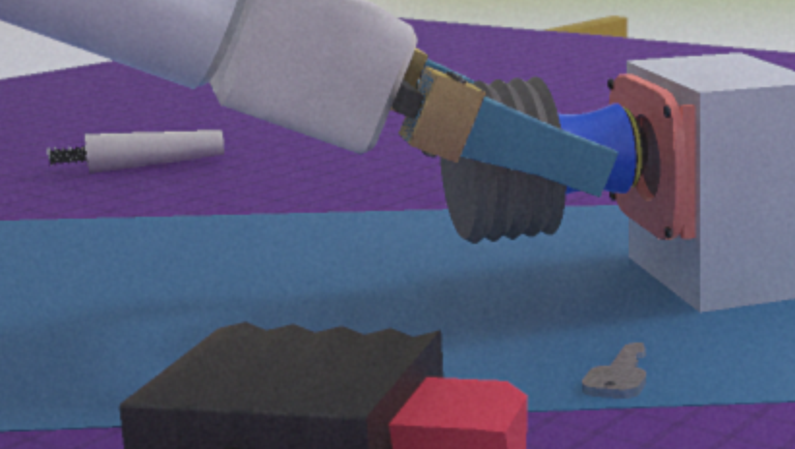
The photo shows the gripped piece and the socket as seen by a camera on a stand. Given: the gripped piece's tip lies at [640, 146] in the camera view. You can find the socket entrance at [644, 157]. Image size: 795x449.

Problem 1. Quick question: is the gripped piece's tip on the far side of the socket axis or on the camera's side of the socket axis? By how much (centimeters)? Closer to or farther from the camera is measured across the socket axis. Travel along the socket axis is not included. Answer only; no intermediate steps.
0.05 cm to the far side
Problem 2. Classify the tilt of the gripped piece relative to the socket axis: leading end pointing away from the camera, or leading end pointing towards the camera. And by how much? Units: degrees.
0.0°
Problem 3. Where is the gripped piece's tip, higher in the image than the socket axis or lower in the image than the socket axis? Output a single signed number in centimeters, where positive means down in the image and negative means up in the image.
-0.43
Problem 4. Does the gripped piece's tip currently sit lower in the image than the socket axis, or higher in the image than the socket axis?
Higher
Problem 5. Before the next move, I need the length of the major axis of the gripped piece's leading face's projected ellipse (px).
41
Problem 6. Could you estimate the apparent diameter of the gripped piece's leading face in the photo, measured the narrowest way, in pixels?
14
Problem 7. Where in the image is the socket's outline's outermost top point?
[640, 117]
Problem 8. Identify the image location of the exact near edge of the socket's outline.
[658, 156]
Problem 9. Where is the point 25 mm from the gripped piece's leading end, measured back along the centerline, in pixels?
[577, 152]
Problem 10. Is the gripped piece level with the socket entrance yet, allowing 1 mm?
Yes
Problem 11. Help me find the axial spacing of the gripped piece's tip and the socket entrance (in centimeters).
0.07
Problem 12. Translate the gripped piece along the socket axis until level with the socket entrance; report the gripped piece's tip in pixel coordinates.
[642, 146]
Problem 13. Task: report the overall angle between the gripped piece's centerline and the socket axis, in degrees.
0.0
